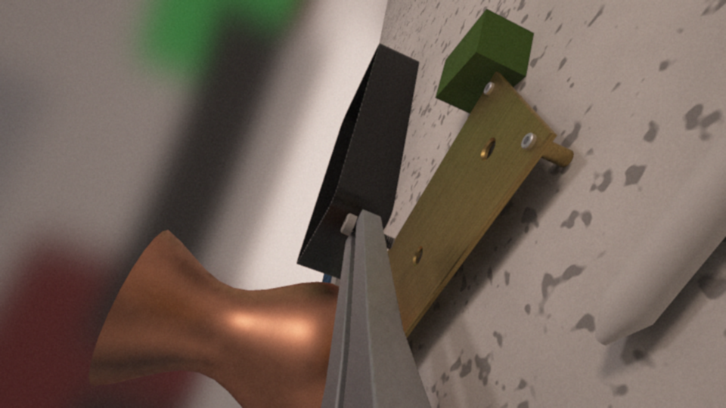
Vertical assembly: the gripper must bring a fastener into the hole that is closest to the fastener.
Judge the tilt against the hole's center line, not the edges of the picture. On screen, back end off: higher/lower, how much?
Higher, 3.8°

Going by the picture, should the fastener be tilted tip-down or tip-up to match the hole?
tip-up

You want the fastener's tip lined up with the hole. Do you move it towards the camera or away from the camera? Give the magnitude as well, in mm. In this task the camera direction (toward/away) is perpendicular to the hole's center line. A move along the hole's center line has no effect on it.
1.3 mm towards

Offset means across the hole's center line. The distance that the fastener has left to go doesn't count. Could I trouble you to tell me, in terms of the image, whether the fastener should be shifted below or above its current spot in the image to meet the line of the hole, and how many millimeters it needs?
Below, 0.8 mm

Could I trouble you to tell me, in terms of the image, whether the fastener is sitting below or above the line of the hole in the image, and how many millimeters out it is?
Above, 0.8 mm

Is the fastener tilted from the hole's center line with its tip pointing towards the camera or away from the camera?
towards

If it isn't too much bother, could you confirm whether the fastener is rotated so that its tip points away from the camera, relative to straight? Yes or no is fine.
No
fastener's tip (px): [392, 244]
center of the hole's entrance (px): [417, 256]
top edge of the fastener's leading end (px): [395, 238]
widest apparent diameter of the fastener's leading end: 13 px
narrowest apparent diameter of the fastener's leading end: 2 px
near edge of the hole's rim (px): [420, 257]
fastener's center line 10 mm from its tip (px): [368, 233]
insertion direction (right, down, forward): [0.92, 0.36, 0.18]
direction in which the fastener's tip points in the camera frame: [0.91, 0.42, 0.08]
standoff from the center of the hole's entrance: 10.3 mm
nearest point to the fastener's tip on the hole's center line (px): [392, 246]
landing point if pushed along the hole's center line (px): [417, 253]
